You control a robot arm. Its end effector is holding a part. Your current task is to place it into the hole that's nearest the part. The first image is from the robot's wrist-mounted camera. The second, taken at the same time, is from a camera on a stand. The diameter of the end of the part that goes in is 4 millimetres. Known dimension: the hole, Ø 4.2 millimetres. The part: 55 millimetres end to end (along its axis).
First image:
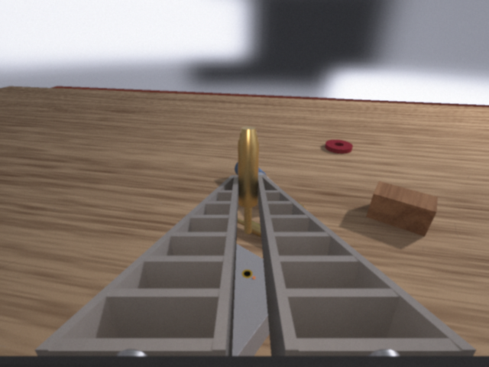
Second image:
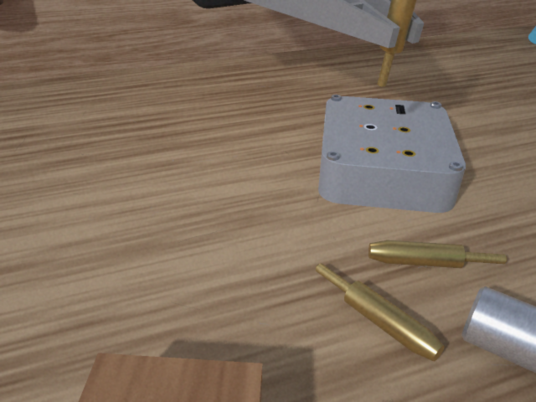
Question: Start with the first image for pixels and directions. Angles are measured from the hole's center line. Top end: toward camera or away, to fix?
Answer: toward
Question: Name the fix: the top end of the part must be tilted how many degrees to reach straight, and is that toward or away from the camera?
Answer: 7 degrees toward the camera
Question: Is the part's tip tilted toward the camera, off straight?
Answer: Yes.
